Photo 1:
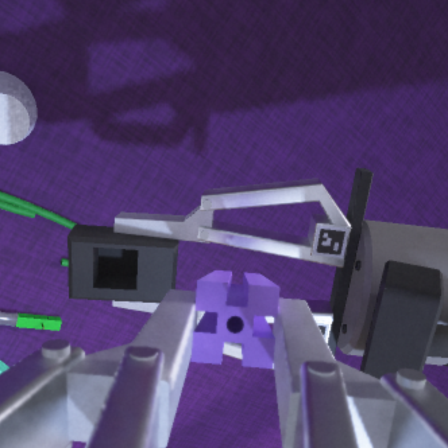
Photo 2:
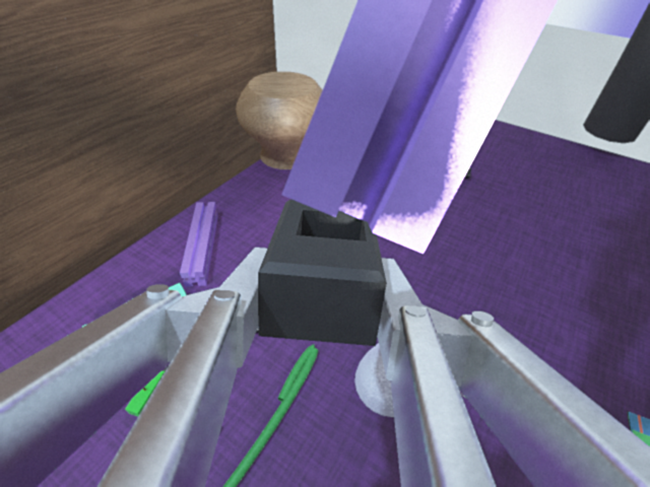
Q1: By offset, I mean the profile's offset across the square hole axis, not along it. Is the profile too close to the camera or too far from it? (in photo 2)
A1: Too close
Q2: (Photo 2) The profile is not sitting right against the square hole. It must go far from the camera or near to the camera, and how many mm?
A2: Far from the camera, by 55.9 mm.
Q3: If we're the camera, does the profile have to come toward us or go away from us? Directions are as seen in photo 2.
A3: away from us
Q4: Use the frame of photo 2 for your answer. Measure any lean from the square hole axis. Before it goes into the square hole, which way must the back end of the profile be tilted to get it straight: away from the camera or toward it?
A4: The back end must be tilted 10.1° toward the camera.
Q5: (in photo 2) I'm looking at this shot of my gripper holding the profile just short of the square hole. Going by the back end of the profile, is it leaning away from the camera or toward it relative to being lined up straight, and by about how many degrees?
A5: Away from the camera, 10.1°
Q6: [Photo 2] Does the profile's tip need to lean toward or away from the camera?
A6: It needs to lean away from the camera.
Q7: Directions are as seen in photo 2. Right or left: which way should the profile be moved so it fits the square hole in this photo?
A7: left
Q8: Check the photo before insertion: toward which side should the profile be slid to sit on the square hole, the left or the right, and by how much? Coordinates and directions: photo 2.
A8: The left, 3.2 mm
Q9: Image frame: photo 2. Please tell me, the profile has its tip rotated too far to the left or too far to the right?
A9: Too far to the left.
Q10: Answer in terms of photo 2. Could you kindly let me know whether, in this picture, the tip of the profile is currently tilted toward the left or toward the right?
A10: The tip is tilted toward the left.
